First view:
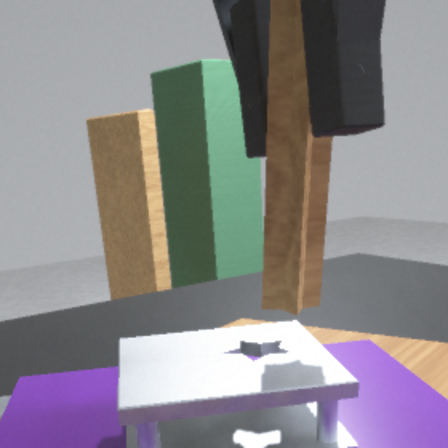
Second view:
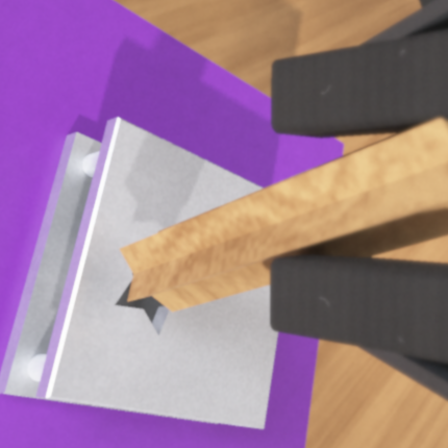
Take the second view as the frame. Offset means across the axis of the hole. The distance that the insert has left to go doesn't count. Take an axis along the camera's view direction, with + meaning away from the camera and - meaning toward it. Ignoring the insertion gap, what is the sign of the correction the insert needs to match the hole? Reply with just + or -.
+
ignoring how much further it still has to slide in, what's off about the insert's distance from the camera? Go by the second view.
it's too close
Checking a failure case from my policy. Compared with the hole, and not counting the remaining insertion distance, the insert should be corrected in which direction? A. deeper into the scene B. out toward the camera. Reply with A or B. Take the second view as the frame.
A
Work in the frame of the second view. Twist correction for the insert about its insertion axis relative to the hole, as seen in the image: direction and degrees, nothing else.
clockwise 20°
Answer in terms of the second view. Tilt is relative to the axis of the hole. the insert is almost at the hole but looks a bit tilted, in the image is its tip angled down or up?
its tip is angled down.
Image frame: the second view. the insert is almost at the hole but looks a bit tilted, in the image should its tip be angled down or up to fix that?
its tip should be angled up.
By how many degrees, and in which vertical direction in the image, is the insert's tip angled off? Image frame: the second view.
8° down
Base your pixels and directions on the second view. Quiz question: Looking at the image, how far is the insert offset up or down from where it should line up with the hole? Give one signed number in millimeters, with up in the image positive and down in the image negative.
+2.5 mm
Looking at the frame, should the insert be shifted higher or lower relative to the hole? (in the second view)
Lower
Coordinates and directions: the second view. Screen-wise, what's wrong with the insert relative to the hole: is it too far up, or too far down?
It's too far up on the screen.
